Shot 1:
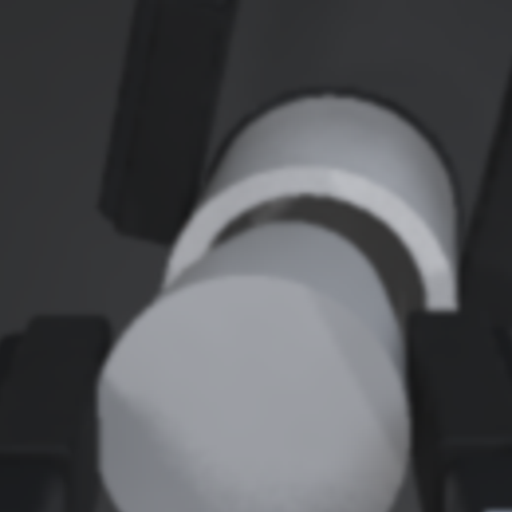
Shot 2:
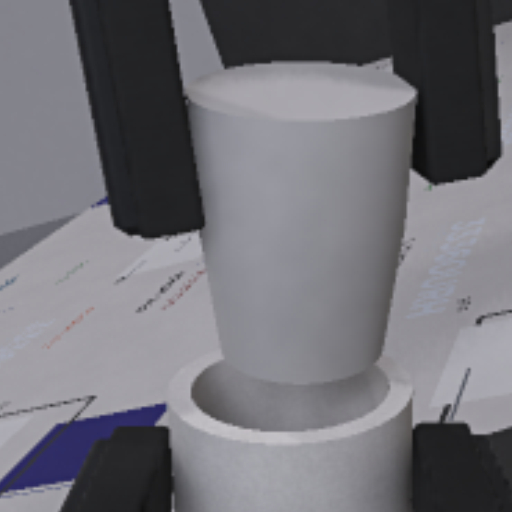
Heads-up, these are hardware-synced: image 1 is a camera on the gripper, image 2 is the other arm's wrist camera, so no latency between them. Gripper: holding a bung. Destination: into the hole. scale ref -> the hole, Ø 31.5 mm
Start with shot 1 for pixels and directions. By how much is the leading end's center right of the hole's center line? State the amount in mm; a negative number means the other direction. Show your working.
Leading end at (289, 319), hole at (308, 308)
Gap along the axis ≈ 7.4 mm
Pushed straight in, it lands at (295, 299)
Its miss has a component of 15.4 px left
Scale that way ≈ 7.59 px/mm
Offset = 15.4 / 7.59 = 2.0 mm
=> -2.0
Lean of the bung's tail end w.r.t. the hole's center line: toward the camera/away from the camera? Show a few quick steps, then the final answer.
Leading end at (289, 319)
30 mm back along its center line: (262, 396)
If it were straight, that would be at (262, 416)
The difference has a component of 18.6 px toward the camera
At about 8.61 px/mm, that's 18.6 / 8.61 = 2.2 mm
Its tail end leans asin(2.2 / 30) = 4° that way, so its leading end points away from the camera
=> Toward
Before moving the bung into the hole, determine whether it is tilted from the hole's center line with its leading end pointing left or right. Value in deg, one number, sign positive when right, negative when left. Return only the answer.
1
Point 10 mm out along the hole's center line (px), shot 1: (301, 336)
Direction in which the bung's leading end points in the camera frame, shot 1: [0.06, -0.11, 0.99]
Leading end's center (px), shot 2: (302, 343)
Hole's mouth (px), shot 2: (290, 385)
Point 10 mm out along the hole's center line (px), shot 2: (288, 327)
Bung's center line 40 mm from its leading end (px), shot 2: (301, 92)
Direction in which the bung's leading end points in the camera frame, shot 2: [-0.01, 0.92, 0.39]
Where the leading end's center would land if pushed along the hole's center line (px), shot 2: (303, 387)
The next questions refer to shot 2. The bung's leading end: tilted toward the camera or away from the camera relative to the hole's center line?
Away
